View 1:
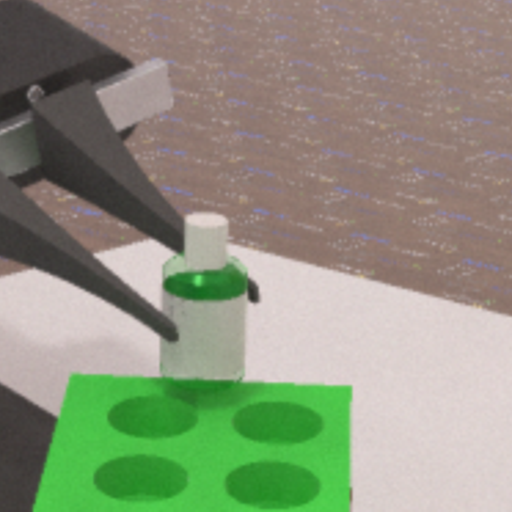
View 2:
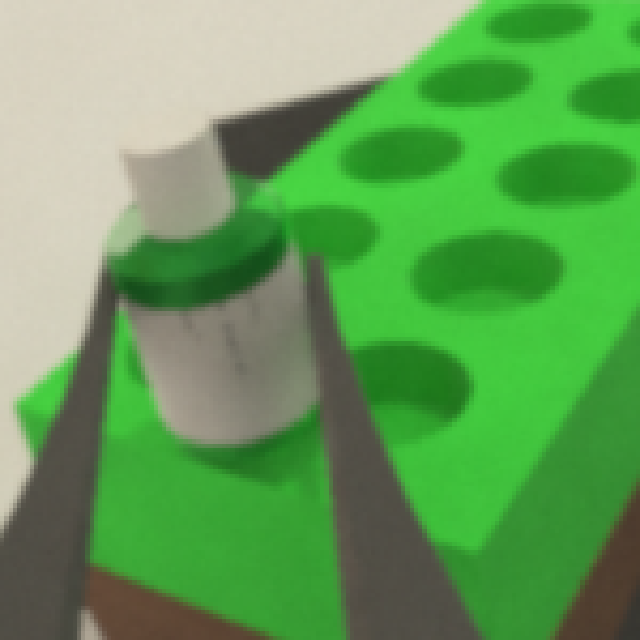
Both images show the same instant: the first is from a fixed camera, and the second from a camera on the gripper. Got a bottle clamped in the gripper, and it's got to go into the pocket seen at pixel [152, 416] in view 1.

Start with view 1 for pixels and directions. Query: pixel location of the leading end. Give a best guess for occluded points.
(201, 378)

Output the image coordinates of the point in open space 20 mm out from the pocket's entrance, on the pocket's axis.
(152, 346)

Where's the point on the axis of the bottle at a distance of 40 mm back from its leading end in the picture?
(206, 236)

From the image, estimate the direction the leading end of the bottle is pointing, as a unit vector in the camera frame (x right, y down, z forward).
[-0.02, 0.99, 0.15]

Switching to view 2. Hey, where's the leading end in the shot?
(250, 412)

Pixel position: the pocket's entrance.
(385, 391)

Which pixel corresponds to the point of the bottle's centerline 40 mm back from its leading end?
(173, 162)

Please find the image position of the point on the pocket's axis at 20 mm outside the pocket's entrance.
(365, 271)

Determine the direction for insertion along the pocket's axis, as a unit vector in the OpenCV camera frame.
[0.20, 0.86, 0.46]

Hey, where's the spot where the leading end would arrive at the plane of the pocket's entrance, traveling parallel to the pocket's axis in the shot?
(256, 436)

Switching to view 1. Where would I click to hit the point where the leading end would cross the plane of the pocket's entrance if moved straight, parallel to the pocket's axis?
(201, 392)

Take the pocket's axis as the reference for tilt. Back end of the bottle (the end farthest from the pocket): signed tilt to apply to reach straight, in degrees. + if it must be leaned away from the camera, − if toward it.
-3°

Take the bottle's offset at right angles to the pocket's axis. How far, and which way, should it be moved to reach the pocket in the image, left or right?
13 mm left

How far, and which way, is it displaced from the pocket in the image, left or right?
13 mm right

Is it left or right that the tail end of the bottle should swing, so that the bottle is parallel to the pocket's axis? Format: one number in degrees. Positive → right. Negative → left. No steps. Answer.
-2

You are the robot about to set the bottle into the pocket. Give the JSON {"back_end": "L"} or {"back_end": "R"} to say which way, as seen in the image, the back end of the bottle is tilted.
{"back_end": "R"}

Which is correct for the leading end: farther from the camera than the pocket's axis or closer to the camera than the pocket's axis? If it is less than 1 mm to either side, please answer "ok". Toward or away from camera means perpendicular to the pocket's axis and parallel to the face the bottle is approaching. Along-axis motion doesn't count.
farther

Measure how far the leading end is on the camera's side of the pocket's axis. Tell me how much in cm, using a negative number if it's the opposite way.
-1.4

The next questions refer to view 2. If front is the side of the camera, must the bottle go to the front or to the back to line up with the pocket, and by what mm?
To the back, 5 mm.
